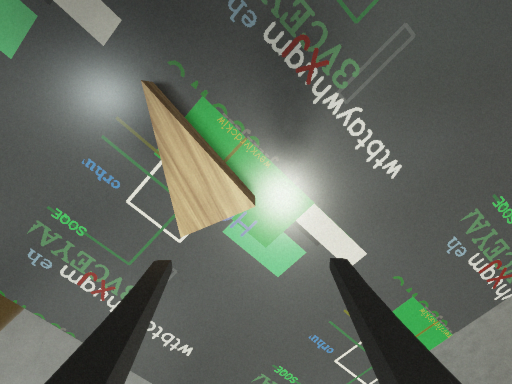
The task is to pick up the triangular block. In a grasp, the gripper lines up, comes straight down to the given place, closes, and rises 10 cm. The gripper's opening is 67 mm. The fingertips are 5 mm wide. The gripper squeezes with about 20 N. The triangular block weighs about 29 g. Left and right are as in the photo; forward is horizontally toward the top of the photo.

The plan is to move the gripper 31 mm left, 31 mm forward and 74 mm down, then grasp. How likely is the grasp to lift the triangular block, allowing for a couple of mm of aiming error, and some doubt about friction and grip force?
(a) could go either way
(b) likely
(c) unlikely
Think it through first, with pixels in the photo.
Open fingertips: [148, 156] and [253, 156]
Their height above the table: 6 mm
Way in: clear.
The fingers overlap it by 13 mm from their tips.
Width at the pads: 33 mm
Once gripped, the pads press on it about 15° from head-on.
Weight: about 29 g
Center of mass: [197, 175], 12 mm horizontally from the middle of where it's gripped
The pads can hold that.
Answer: b
